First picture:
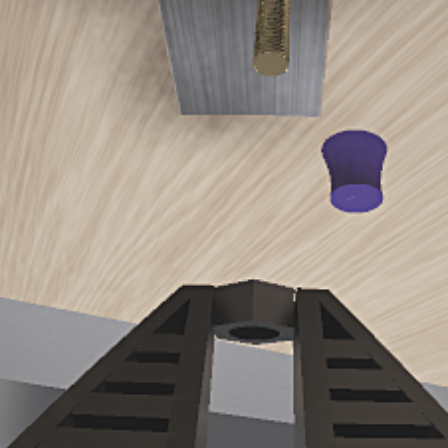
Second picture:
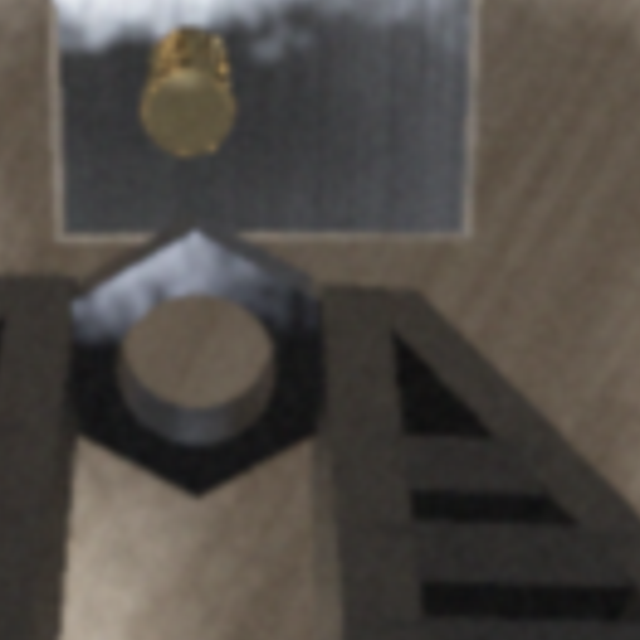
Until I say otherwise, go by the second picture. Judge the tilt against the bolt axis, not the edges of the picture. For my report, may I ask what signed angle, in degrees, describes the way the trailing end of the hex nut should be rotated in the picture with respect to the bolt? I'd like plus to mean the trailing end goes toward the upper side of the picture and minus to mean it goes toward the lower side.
-4°
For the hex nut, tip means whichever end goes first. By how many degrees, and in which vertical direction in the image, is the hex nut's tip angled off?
4° down
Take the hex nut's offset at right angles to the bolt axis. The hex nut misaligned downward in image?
Yes
